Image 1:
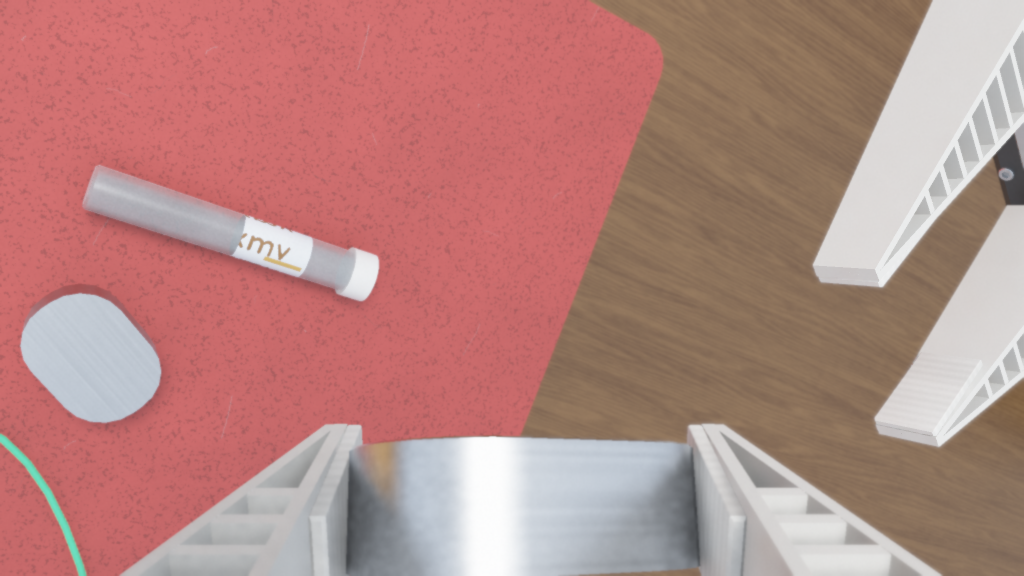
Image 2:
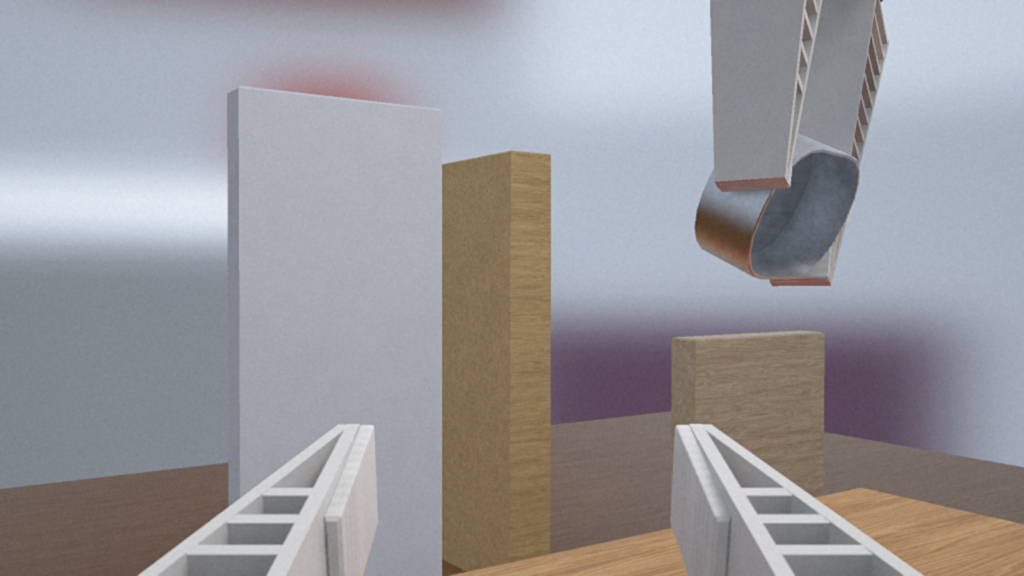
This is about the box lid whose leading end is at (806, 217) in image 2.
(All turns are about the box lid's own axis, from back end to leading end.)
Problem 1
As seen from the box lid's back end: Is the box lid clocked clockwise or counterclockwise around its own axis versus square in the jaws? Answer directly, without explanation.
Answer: Clockwise
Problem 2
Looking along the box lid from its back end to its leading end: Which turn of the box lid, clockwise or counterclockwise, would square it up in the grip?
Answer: Counterclockwise
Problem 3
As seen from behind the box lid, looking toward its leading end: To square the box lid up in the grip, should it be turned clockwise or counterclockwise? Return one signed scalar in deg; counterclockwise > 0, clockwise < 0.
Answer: 28
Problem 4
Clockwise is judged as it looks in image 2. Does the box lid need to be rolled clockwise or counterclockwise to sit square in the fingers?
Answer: Clockwise
